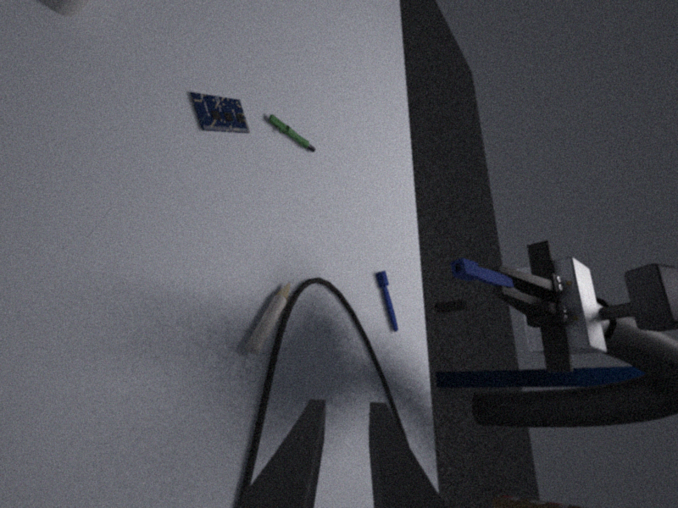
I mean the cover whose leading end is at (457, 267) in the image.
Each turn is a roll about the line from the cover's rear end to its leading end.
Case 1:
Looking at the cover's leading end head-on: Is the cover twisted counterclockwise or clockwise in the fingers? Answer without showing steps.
counterclockwise
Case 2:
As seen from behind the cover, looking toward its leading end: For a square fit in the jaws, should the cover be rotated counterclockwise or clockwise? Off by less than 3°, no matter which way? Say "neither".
counterclockwise
